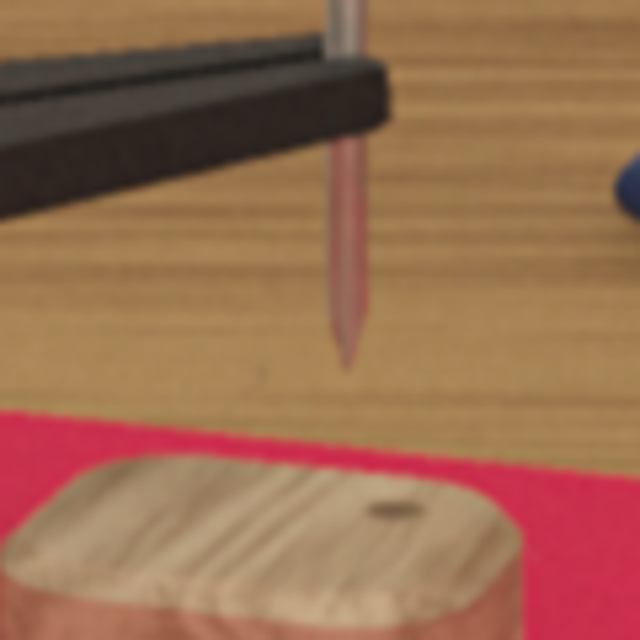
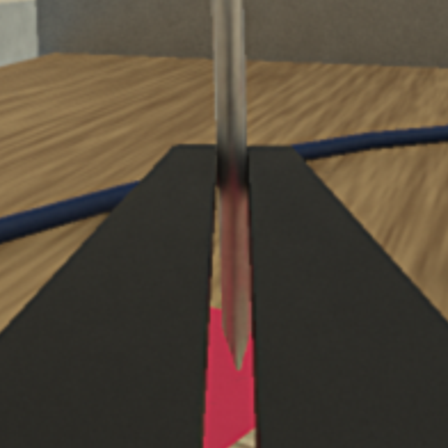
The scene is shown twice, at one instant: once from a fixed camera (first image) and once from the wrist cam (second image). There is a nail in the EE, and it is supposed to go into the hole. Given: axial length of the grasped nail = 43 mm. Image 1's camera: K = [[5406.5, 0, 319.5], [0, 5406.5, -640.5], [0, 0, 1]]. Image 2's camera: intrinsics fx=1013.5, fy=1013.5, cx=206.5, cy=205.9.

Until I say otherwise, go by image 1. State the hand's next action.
Tilt the nail's upper end 2.1 degrees toward the camera, pivoting on its lower end. Shift the nail 3.5 mm right and 9.8 mm toward the camera. Then slide it straight in.
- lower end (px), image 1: [347, 370]
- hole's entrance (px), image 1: [394, 510]
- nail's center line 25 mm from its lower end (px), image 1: [346, 41]
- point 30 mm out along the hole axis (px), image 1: [397, 110]
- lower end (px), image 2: [238, 369]
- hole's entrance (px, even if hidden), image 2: [332, 430]
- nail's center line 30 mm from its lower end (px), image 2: [230, 89]
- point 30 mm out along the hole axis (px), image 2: [342, 162]
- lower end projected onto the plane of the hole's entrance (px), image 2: [237, 432]
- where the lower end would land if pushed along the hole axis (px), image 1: [346, 466]
